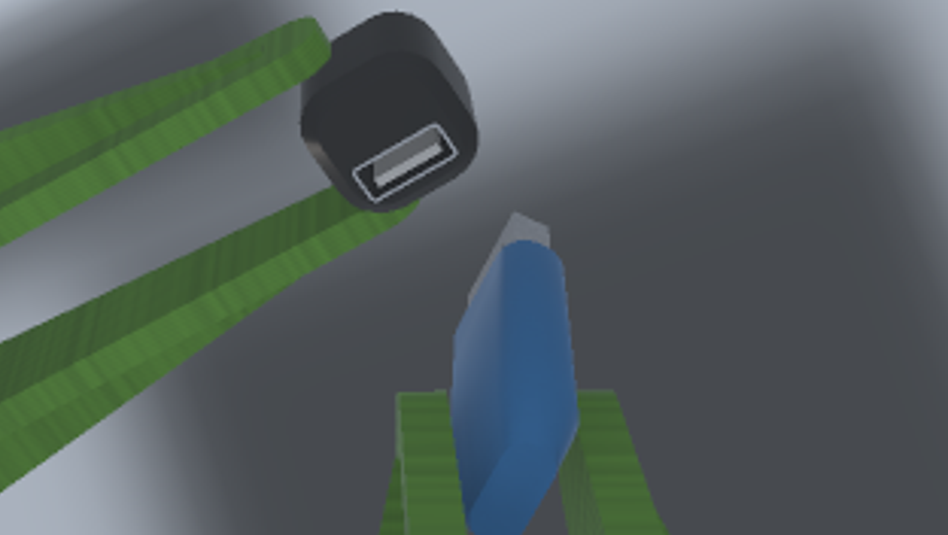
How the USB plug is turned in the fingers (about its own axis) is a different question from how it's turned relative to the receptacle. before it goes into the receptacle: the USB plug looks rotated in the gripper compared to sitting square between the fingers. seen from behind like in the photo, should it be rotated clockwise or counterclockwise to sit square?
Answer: counterclockwise

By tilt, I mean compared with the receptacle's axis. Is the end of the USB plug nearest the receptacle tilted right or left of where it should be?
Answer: right

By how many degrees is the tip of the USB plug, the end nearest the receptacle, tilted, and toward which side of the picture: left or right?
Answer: 4° to the right

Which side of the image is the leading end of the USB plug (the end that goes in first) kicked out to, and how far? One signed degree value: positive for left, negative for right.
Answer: -4°

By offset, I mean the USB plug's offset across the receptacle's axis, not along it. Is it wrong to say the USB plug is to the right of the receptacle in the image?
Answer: No

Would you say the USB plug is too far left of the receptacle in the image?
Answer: No

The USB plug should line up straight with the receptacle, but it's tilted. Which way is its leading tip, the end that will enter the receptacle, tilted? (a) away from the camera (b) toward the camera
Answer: a

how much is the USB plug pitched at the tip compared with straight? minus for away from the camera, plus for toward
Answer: -9°

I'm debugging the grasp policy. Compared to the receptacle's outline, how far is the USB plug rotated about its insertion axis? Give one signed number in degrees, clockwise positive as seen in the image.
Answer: -32°

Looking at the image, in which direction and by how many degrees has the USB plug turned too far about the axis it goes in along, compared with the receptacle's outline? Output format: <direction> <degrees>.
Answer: counterclockwise 32
